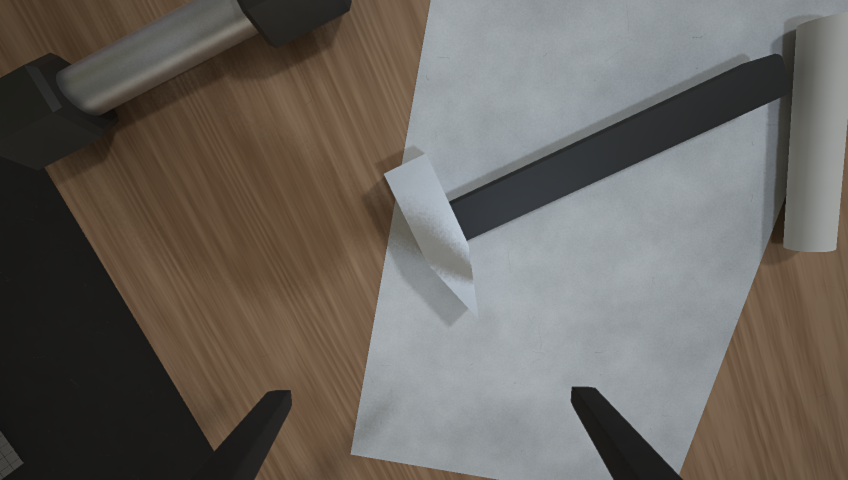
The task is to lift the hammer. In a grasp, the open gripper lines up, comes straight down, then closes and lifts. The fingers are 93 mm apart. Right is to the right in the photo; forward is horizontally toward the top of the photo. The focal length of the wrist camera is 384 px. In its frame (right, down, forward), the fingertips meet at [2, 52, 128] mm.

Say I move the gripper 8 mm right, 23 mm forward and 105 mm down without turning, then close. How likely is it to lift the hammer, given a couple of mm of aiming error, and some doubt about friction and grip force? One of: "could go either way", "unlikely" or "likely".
likely

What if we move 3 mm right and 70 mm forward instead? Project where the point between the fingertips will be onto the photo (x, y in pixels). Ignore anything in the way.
[442, 183]

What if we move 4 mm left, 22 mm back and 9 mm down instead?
[419, 435]
